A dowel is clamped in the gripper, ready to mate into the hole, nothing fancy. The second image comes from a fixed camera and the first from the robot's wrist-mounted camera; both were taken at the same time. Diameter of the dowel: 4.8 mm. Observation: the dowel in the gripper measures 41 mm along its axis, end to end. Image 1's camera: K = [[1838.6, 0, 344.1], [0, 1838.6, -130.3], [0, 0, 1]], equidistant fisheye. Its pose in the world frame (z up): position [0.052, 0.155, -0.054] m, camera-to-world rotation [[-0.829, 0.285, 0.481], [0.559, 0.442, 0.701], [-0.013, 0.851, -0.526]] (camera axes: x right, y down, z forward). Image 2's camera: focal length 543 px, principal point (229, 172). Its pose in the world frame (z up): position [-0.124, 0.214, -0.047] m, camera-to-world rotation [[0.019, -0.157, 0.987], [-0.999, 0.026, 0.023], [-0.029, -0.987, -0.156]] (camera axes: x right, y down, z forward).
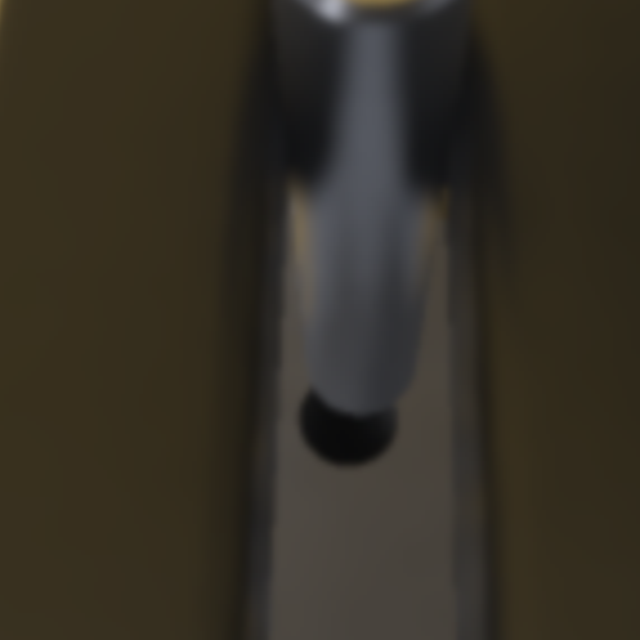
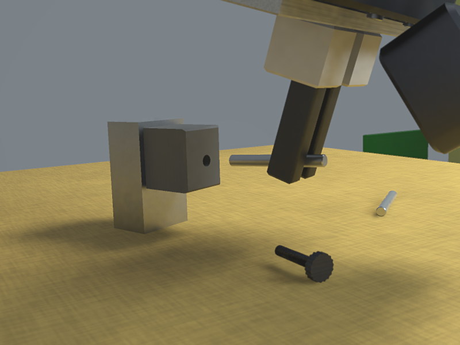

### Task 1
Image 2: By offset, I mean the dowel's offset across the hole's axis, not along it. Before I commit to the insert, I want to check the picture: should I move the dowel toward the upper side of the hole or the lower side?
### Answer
Move it toward the lower side in the picture.

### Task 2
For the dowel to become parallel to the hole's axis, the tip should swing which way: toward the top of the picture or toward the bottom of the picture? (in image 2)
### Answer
Up

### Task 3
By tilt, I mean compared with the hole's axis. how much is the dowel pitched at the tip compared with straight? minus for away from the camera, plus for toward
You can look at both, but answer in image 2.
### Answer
+2°

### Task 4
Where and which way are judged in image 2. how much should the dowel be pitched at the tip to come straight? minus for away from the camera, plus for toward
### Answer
-2°
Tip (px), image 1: (361, 361)
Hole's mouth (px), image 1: (348, 419)
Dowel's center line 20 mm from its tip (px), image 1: (365, 219)
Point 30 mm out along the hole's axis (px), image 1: (385, 202)
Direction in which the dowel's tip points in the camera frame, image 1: [0.00, 0.48, 0.88]
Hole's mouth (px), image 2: (206, 160)
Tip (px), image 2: (231, 160)
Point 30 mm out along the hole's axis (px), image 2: (265, 165)
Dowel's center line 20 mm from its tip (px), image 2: (274, 160)
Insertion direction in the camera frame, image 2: [-0.79, -0.07, 0.60]
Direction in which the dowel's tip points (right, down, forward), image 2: [-0.82, -0.02, 0.58]
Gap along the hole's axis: 13.4 mm
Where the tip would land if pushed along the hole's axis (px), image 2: (206, 158)
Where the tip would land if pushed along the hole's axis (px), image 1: (347, 436)

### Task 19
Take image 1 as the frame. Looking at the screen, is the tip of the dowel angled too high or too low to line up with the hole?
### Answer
Too high

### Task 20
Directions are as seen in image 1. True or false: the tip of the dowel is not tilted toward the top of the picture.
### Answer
False
